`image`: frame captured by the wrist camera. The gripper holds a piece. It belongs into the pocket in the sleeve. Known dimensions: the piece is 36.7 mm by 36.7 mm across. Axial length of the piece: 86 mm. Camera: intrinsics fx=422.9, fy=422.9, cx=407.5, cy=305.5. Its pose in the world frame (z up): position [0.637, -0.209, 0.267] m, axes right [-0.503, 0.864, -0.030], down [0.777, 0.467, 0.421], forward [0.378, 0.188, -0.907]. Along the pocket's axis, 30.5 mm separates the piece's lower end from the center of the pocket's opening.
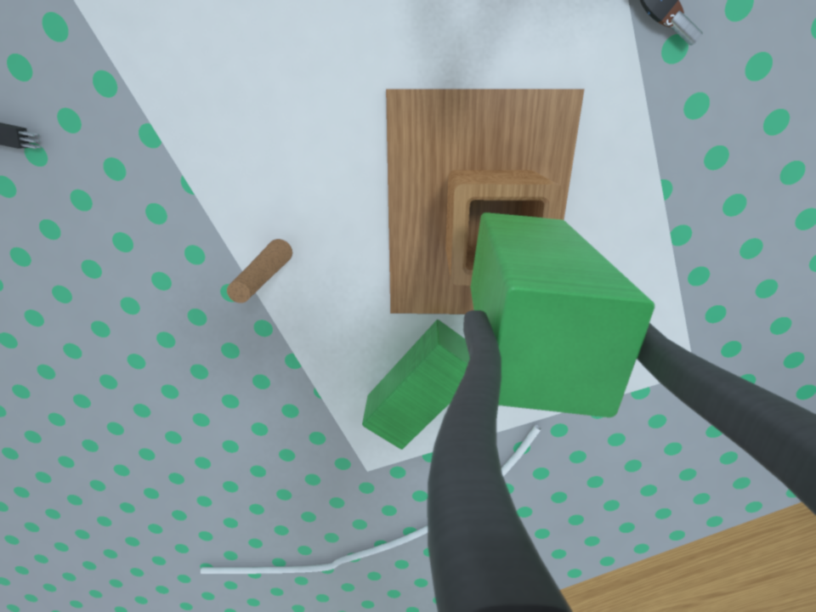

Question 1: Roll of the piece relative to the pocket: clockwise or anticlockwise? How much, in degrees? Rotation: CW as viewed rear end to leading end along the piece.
clockwise, 4°
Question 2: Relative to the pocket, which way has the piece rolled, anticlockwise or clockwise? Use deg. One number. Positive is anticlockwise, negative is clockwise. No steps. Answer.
-4
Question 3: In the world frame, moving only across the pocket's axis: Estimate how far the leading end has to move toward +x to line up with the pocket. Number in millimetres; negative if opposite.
0
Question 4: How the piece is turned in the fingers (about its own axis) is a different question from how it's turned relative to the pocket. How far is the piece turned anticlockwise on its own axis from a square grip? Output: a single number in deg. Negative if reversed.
-4
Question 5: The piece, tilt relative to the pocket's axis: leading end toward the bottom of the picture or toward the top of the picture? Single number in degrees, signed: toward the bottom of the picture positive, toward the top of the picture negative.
0
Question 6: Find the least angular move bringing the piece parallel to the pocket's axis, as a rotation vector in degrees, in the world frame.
[-3, -1, 0]
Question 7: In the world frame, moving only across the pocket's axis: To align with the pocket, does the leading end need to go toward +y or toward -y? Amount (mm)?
0 mm
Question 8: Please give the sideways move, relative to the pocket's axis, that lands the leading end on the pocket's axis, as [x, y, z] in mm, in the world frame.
[-0.1, 0.0, 0.0]
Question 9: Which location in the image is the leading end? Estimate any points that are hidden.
(516, 256)
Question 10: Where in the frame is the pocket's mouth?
(504, 237)
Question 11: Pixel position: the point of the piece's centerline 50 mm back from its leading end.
(538, 302)
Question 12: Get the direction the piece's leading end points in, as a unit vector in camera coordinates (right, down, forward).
[0.08, -0.42, 0.91]
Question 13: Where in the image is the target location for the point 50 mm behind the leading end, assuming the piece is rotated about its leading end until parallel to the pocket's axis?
(545, 302)
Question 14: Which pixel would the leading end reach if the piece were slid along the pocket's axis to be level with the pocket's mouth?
(504, 237)
